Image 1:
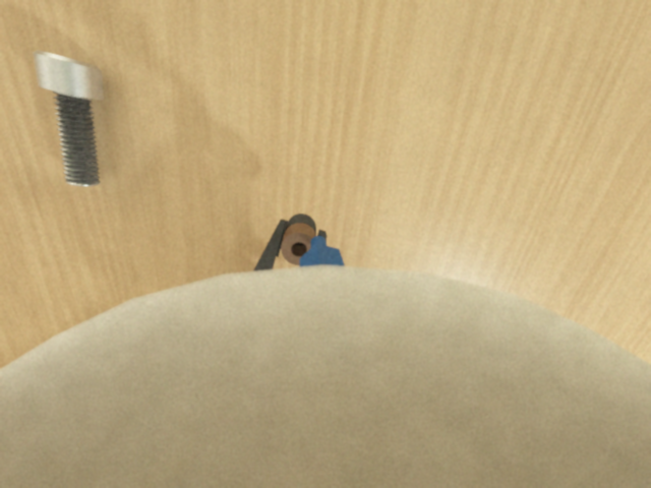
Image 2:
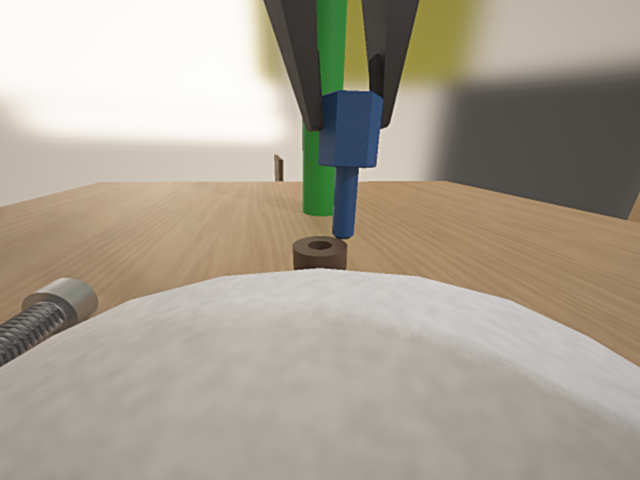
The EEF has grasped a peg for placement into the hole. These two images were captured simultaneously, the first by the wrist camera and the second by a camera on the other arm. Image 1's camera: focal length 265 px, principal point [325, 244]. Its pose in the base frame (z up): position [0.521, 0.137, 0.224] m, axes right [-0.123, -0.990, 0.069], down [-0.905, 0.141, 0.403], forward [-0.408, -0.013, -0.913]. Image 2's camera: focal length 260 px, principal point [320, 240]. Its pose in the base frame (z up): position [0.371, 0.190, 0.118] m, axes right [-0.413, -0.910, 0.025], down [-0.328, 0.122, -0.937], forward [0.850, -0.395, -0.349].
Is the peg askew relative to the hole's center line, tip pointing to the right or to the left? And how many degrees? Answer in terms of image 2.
1.9 degrees left
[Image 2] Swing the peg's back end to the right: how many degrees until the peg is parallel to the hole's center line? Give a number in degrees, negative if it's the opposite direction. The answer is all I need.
-1.9
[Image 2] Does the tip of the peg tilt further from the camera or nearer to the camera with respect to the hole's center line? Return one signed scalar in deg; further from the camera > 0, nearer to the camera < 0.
-2.2
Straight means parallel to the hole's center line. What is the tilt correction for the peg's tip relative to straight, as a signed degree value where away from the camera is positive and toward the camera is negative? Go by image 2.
+2.2°
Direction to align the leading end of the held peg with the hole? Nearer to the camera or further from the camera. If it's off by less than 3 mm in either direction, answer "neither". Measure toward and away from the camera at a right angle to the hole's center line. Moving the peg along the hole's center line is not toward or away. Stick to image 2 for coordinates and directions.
nearer
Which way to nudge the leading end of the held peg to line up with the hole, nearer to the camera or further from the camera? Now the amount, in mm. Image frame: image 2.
8.4 mm nearer
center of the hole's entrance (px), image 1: [299, 249]
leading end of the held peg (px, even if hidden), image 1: [318, 242]
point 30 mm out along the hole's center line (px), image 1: [296, 275]
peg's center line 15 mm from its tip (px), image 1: [319, 252]
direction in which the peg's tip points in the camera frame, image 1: [-0.09, -0.37, 0.92]
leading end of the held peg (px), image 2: [342, 237]
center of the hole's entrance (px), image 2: [319, 245]
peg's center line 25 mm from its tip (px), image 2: [346, 175]
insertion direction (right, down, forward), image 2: [0.00, 0.94, 0.35]
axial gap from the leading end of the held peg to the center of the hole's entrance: 0.3 mm
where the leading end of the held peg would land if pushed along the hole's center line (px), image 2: [342, 238]
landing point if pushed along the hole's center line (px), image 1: [318, 241]
